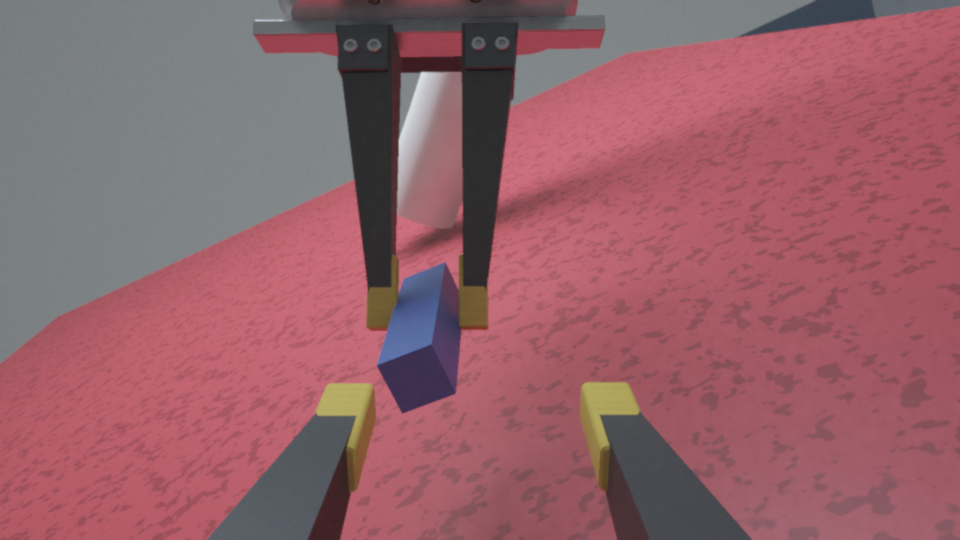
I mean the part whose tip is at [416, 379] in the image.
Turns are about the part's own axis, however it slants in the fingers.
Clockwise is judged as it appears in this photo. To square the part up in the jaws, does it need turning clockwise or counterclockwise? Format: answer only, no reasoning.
clockwise
